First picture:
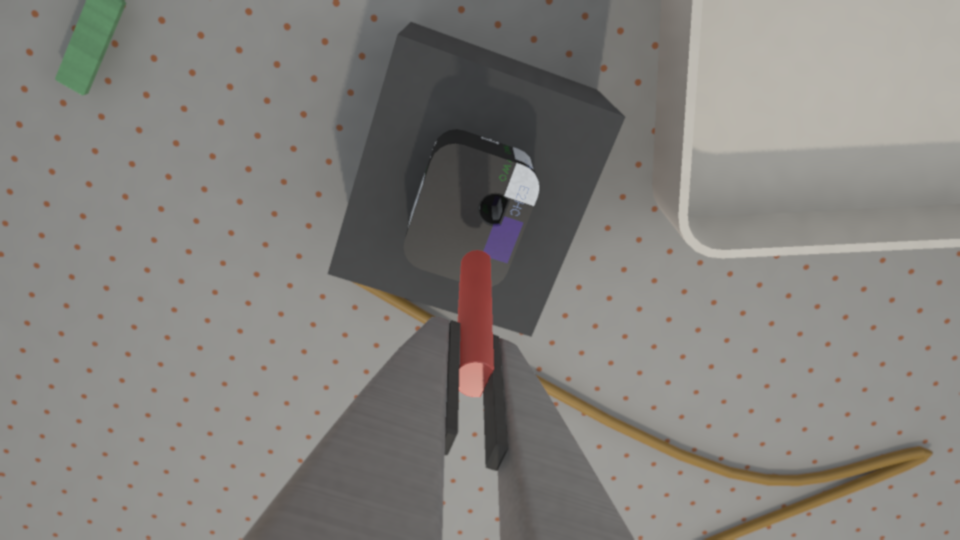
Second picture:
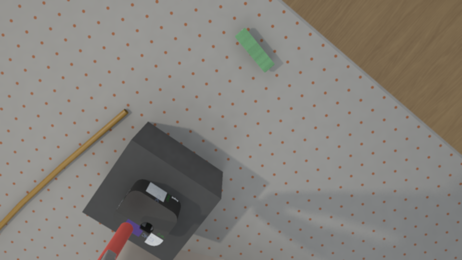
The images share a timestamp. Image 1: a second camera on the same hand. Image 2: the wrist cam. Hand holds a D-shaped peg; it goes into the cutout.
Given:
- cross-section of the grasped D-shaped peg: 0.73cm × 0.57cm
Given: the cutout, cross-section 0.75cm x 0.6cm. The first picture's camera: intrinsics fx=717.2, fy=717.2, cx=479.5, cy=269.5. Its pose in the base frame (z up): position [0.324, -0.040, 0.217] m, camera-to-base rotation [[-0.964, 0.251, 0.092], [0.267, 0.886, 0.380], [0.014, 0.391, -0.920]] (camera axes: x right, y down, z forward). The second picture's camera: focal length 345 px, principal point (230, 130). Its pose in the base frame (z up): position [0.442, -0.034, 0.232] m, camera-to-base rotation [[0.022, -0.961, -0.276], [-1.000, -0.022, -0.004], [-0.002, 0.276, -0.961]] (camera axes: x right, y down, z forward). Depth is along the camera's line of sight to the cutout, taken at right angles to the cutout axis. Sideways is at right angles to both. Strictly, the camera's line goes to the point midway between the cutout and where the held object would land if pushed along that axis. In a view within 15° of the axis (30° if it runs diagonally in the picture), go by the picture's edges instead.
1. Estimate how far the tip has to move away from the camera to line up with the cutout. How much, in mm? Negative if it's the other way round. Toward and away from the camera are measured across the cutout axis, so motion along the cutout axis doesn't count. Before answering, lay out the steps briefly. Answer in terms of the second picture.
The second picture: tip at (126, 228), cutout at (146, 228)
The first picture: tip at (477, 264), cutout at (495, 209)
Let g be the gap along the axis, d the offset away from the second picture's camera, and s the offset to the right in the second picture
s ≈ -10.0 mm
In the second picture it looks 3.5 mm out along the axis: 0.56 g + 0.82 d + 0.03 s = 3.5
In the first picture it looks -5.4 mm across the axis (right is positive): 0.96 d + 0.28 s = -5.4
Solving: g = 10.8 mm, d = -2.7 mm
=> 2.7
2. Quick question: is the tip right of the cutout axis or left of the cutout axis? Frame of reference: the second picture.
left
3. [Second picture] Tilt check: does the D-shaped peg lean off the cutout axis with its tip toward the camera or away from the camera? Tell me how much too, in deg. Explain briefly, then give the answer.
If it were straight, the D-shaped peg would be seen about 35° from end-on
It's seen about 35° from end-on
Its rear end leans 35 - 35 = 0°
=> 0°
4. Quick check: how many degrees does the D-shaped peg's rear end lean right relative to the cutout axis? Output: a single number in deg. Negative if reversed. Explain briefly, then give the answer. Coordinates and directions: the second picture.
Tip at (126, 228)
20 mm back along its center line: (112, 250)
If it were straight, that would be at (114, 250)
The difference has a component of 1.9 px left
At about 2.1 px/mm, that's 1.9 / 2.1 = 0.9 mm
Its rear end leans asin(0.9 / 20) = 3° that way, so its tip points right
=> -3
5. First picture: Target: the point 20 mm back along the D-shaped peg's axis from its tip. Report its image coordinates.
(476, 307)
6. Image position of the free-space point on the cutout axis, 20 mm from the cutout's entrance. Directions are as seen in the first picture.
(498, 240)
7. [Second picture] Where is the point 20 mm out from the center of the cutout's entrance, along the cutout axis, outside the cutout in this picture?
(137, 249)
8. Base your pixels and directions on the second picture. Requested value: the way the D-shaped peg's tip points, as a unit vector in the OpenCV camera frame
[0.04, -0.25, 0.97]
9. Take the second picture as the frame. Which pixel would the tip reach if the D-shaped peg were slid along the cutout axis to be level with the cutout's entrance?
(132, 217)
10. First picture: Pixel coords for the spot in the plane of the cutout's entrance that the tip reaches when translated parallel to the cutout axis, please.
(476, 247)
